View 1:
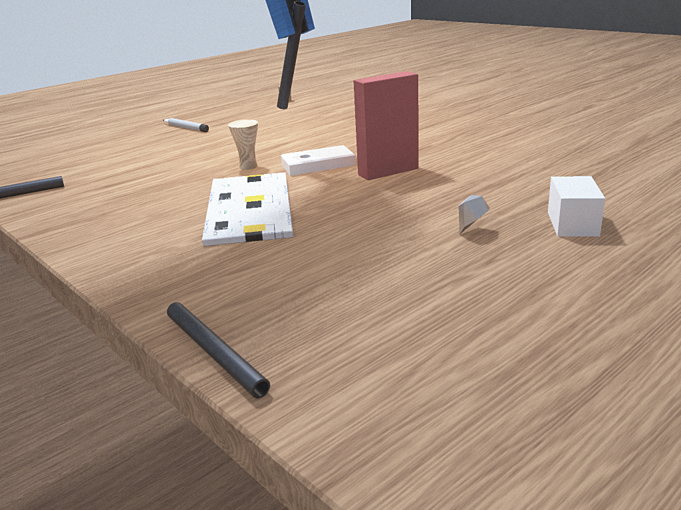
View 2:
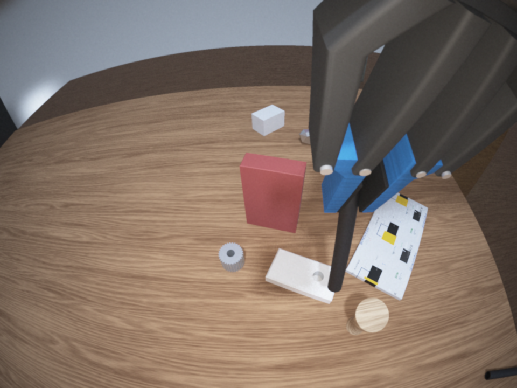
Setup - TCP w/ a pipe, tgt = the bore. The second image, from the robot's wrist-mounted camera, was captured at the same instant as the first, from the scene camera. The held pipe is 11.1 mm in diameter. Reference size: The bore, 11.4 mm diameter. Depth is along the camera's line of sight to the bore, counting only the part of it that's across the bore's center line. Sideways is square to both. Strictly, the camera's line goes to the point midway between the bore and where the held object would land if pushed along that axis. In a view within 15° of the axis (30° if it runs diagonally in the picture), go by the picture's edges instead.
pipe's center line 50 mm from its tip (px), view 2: [344, 236]
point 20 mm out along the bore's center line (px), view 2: [321, 268]
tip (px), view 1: [282, 106]
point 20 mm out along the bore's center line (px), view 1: [303, 137]
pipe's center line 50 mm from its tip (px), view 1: [290, 60]
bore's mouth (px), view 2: [318, 276]
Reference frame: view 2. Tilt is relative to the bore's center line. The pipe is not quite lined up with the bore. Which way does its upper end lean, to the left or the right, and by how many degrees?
To the left, 13.1°
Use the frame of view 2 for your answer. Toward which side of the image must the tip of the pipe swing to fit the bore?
Left
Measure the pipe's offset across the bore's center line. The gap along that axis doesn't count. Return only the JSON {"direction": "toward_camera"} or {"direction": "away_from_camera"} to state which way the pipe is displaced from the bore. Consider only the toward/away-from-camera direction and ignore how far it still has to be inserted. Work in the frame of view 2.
{"direction": "toward_camera"}
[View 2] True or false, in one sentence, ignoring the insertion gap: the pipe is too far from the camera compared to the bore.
False, it is not too far from the camera.
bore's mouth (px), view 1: [305, 156]
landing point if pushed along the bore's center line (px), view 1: [286, 151]
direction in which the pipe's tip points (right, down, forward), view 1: [-0.21, 0.74, 0.63]
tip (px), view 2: [334, 287]
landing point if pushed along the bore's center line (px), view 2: [322, 303]
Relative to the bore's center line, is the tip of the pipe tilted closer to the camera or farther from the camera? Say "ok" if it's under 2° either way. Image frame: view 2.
closer
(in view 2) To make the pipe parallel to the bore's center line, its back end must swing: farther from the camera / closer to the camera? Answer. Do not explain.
closer
